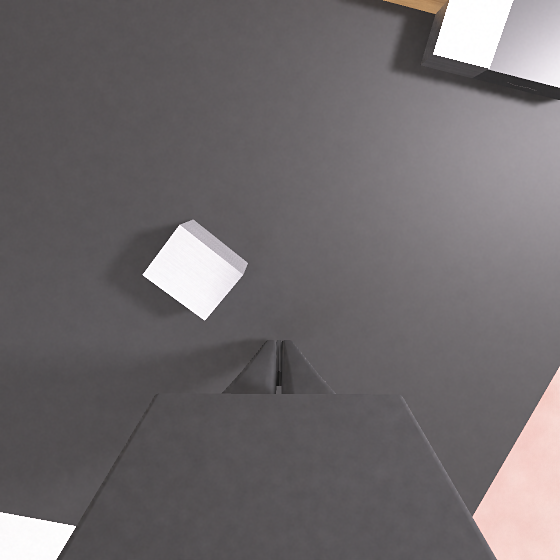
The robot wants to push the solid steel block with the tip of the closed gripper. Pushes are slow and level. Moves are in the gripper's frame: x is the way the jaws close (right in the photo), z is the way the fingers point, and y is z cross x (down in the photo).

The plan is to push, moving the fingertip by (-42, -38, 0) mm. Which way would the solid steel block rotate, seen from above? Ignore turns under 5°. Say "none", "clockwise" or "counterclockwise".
clockwise
